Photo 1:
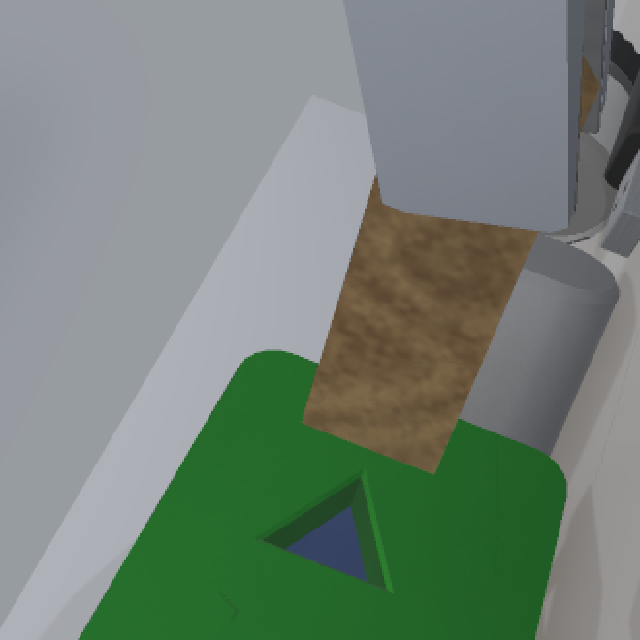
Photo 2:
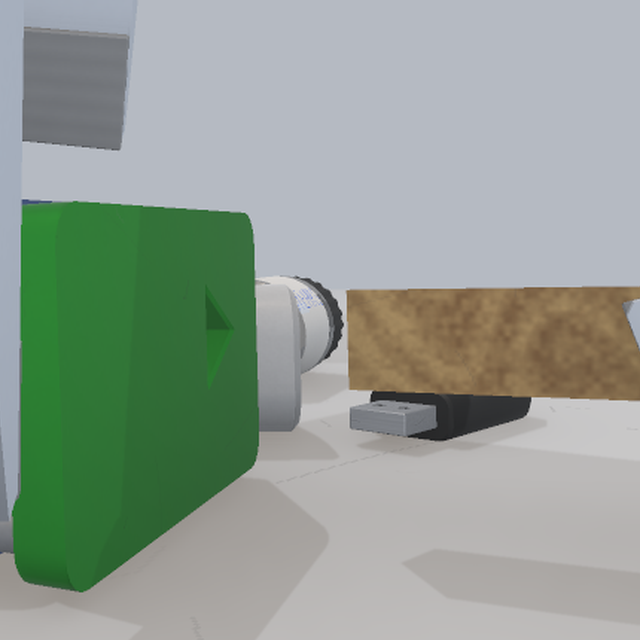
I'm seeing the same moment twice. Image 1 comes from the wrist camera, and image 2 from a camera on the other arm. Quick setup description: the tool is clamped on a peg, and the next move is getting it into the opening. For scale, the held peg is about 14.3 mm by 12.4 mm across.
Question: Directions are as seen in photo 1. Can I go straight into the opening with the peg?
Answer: Yes. It's lined up and straight, so slide it straight in.
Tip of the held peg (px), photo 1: (380, 418)
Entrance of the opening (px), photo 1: (338, 531)
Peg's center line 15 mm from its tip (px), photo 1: (416, 320)
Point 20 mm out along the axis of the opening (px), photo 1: (378, 421)
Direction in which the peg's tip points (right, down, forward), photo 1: [-0.29, 0.75, 0.59]
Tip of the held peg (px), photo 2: (353, 337)
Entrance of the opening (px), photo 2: (216, 334)
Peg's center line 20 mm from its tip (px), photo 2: (507, 339)
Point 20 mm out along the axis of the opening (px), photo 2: (349, 336)
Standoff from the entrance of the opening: 20.6 mm
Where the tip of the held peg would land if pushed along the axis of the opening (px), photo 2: (216, 335)
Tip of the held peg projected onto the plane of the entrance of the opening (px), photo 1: (338, 532)
